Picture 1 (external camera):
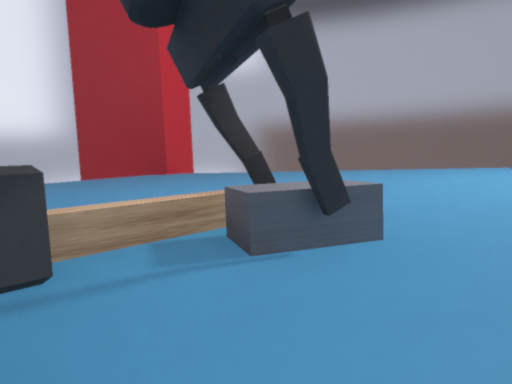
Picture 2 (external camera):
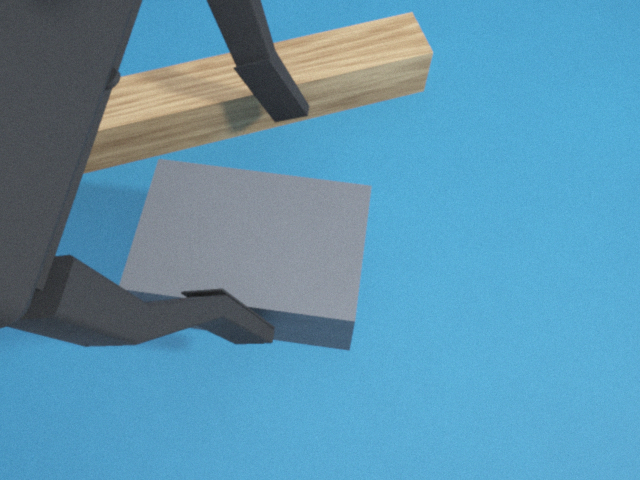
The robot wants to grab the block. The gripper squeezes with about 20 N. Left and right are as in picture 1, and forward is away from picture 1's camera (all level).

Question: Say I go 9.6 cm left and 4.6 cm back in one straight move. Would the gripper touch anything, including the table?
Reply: Yes
